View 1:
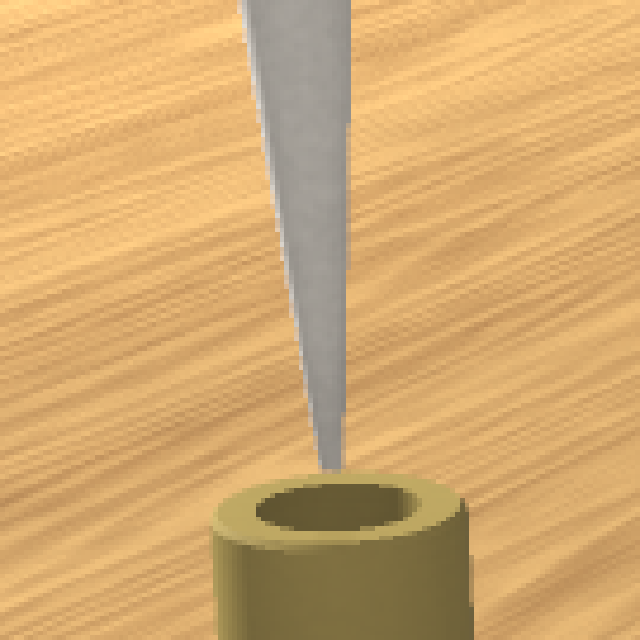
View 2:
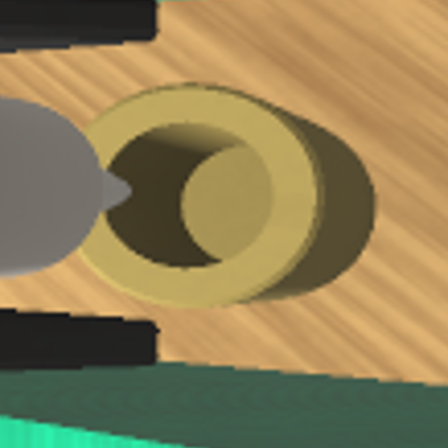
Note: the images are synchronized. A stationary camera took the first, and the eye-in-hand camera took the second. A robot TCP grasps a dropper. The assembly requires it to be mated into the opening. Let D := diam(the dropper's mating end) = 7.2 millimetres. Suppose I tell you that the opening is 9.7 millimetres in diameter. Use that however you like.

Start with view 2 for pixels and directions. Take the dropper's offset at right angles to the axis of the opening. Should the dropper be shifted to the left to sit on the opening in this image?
No
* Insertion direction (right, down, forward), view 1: [0.06, 0.98, 0.20]
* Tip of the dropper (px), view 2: (118, 190)
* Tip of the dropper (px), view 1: (331, 468)
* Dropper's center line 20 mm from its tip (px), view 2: (52, 189)

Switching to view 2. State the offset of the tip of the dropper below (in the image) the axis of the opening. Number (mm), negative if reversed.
0
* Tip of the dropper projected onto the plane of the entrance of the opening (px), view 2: (121, 191)
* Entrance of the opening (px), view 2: (185, 195)
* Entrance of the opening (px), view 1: (338, 507)
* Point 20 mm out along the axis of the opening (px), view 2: (126, 186)
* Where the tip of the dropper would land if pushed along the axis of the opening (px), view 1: (332, 489)
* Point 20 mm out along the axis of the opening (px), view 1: (320, 172)

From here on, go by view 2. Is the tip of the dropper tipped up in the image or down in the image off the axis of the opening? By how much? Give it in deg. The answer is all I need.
1.3° up
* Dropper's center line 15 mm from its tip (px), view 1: (312, 222)

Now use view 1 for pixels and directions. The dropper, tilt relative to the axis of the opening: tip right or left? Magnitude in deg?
1.3° right
